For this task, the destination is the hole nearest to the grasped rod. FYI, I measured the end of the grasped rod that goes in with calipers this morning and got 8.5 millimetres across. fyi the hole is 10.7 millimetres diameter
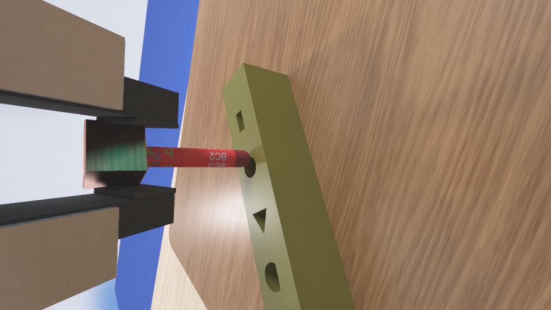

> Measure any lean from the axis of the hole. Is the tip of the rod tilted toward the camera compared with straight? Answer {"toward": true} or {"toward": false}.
{"toward": true}

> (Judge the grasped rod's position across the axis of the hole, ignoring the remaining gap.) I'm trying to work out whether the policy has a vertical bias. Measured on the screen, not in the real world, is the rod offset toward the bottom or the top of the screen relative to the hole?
Top

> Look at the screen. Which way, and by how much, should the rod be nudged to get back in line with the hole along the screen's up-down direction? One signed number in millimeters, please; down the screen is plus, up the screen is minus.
+4.2 mm

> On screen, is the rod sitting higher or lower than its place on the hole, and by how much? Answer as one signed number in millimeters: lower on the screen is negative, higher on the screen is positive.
+4.2 mm
